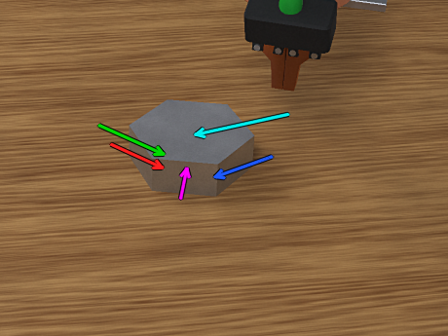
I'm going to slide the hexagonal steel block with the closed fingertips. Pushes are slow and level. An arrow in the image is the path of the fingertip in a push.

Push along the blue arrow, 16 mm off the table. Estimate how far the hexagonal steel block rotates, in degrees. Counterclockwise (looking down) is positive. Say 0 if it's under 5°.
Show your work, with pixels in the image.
The push goes from (271, 156) to (215, 176).
In the image, it goes mostly left.
The center of mass is at (190, 146).
The push's line passes below the center of mass.
Pushing left, below the center of mass, turns it clockwise.
Answer: -15
